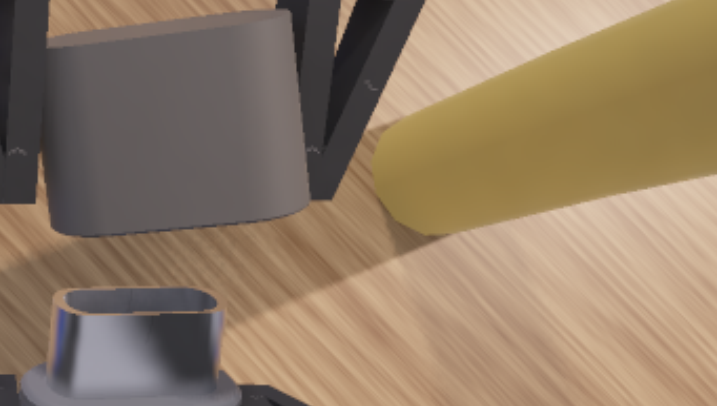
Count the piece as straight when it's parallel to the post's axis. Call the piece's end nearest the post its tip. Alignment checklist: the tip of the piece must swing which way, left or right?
left

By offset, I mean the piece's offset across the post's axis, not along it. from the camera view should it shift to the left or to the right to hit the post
to the left

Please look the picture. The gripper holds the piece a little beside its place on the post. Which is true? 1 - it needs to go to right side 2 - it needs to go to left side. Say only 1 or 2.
2

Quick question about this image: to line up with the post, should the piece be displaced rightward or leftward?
It should be displaced leftward.

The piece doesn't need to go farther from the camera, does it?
Yes, it does.

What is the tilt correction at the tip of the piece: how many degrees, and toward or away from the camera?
5° away from the camera

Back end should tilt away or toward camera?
toward
